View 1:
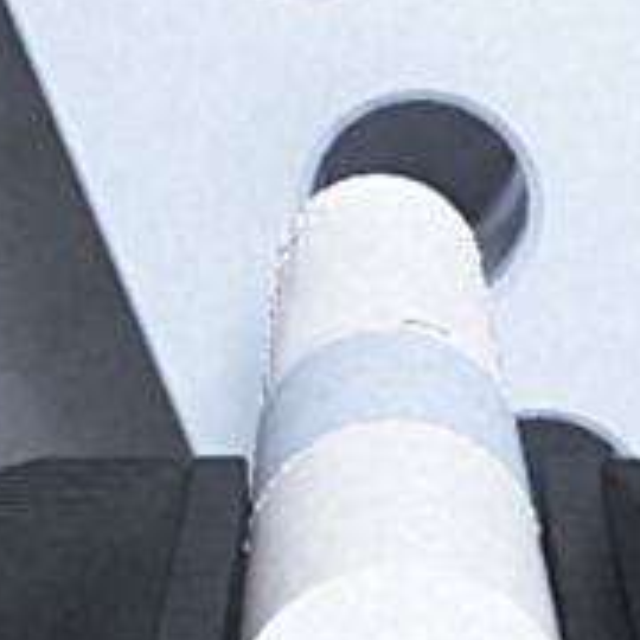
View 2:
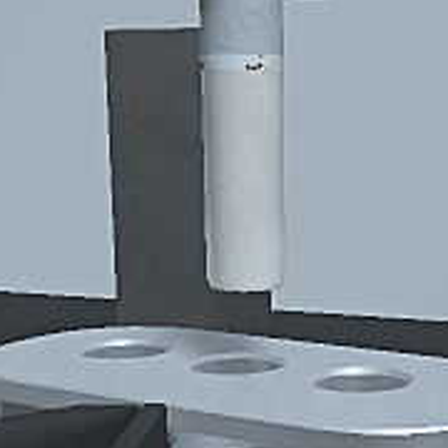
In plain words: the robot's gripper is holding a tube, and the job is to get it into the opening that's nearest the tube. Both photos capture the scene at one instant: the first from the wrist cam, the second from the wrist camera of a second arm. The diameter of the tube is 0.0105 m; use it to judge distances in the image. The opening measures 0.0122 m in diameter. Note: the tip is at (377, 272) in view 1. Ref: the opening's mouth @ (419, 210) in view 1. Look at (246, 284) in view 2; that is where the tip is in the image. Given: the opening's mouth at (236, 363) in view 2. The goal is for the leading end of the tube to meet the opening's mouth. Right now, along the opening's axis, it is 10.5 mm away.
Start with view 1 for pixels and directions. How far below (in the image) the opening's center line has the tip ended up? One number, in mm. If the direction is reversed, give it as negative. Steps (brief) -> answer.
Tip at (377, 272), opening at (419, 210)
Gap along the axis ≈ 10.5 mm
Pushed straight in, it lands at (378, 219)
Its miss has a component of 8.4 px toward the bottom of the picture
Scale that way ≈ 17.6 px/mm
Offset = 8.4 / 17.6 = 0.5 mm
=> 0.5
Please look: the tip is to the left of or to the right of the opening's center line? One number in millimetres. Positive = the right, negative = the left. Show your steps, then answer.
Tip at (377, 272), opening at (419, 210)
Gap along the axis ≈ 10.5 mm
Pushed straight in, it lands at (378, 219)
Its miss has a component of 41.0 px to the left
Scale that way ≈ 18.21 px/mm
Offset = 41.0 / 18.21 = 2.3 mm
=> -2.3
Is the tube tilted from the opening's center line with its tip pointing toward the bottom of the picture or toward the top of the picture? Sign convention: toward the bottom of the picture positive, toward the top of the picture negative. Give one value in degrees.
2
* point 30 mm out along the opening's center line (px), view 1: (425, 385)
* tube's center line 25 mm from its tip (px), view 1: (385, 416)
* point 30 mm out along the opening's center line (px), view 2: (230, 140)
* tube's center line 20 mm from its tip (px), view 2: (243, 136)
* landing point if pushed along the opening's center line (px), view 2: (247, 360)
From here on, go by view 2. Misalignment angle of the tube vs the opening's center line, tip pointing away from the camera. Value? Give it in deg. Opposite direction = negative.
2
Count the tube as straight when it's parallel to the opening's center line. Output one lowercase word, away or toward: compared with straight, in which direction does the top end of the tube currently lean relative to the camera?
toward
